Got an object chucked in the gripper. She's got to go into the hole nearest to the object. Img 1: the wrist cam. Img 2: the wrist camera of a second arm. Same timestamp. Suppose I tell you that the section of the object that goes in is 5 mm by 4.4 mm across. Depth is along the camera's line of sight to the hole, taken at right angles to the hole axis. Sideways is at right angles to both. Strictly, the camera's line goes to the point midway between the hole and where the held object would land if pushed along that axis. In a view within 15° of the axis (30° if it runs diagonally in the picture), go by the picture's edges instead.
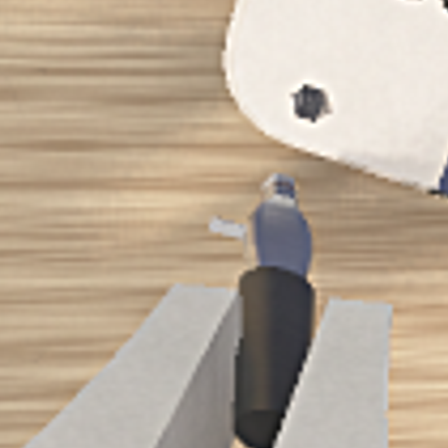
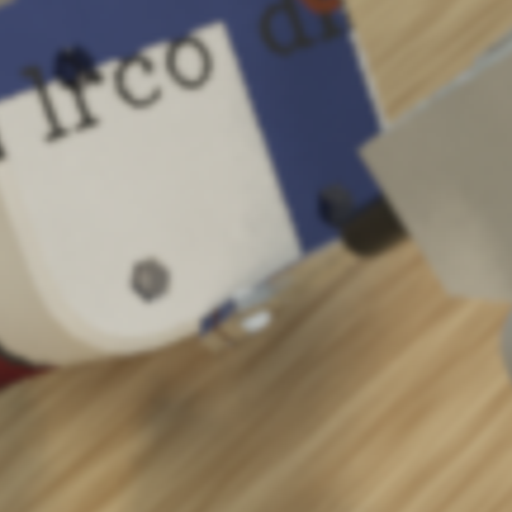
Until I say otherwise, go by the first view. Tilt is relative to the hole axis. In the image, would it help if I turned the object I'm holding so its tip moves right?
Yes
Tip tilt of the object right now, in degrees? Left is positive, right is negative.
+6°
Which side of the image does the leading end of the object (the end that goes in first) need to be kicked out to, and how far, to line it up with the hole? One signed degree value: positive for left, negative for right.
-6°
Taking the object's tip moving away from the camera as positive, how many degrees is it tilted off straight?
11°
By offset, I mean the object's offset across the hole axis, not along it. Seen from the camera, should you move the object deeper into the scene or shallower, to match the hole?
Shallower
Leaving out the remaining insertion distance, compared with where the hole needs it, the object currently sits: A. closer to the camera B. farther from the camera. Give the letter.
B
